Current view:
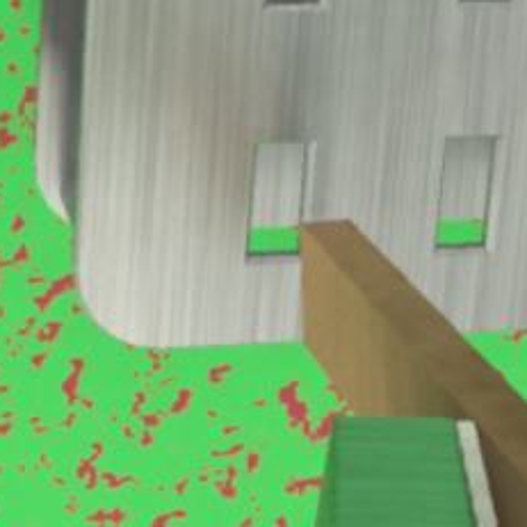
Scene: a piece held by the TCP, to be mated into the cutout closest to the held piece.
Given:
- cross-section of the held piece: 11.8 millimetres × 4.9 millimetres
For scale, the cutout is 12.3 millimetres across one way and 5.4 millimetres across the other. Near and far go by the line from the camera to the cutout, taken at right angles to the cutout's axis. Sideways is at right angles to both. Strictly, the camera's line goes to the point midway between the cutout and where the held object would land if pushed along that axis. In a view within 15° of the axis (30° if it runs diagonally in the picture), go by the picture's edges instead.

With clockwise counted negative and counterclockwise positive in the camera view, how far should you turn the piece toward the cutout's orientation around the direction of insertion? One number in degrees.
-2.8°
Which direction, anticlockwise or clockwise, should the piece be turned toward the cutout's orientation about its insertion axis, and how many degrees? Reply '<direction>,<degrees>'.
clockwise,2.8
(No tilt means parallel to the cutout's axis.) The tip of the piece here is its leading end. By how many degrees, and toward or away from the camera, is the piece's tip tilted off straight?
9.0 degrees, away from the camera.
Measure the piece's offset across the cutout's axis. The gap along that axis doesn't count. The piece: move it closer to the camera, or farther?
Closer
